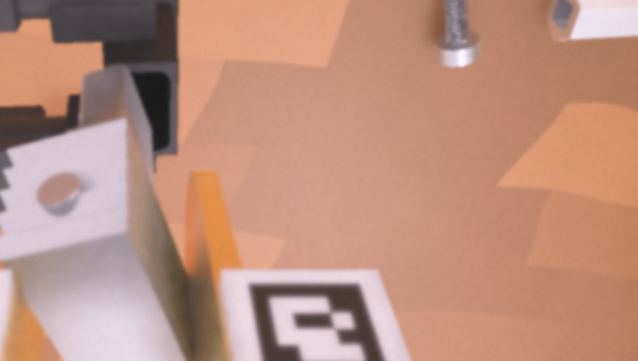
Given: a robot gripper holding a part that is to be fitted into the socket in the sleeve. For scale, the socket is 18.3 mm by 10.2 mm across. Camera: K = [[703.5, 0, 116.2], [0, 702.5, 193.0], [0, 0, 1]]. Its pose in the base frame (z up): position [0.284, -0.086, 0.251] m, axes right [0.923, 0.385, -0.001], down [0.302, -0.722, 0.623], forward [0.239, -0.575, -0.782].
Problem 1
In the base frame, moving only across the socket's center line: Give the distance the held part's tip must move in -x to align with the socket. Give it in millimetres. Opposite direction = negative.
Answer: -5.3

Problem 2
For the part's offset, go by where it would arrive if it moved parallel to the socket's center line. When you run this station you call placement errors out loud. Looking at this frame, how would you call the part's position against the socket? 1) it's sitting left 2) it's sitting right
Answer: 1

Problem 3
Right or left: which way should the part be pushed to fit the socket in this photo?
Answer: It should be pushed to the right.

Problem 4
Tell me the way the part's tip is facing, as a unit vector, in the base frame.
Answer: [-0.02, 0.06, -1.00]

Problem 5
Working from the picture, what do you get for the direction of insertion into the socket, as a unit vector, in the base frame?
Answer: [-0.02, 0.06, -1.00]

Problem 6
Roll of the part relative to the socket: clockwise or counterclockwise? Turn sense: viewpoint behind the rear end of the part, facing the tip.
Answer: counterclockwise

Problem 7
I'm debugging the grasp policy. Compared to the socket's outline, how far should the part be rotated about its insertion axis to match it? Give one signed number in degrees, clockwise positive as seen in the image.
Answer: 15.7°

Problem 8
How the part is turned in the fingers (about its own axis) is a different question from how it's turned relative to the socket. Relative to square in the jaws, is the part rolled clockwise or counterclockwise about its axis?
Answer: counterclockwise

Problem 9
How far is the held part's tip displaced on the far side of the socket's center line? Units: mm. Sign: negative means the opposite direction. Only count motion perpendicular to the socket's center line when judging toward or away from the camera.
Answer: -2.4

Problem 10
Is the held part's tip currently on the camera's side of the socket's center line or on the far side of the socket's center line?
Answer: camera's side

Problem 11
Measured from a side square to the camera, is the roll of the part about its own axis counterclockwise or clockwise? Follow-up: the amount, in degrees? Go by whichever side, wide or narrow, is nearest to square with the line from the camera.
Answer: 18.1° counterclockwise

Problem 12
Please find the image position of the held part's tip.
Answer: [117, 104]

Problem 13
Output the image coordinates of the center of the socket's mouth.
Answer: [143, 113]

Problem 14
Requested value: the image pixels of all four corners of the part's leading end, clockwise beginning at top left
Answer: [80, 75], [125, 62], [151, 131], [109, 142]

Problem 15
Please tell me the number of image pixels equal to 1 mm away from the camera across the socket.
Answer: 4.4

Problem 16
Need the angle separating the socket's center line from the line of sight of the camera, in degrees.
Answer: 35.7

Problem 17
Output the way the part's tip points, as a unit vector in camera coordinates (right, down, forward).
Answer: [0.00, -0.67, 0.74]

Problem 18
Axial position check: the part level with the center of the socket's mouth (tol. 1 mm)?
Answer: yes

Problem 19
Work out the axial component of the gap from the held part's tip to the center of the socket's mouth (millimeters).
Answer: 0.2

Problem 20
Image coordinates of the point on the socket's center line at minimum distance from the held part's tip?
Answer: [143, 114]

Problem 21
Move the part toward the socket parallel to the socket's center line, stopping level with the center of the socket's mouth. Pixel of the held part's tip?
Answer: [117, 103]

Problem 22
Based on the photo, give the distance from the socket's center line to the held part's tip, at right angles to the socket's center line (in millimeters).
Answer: 5.4
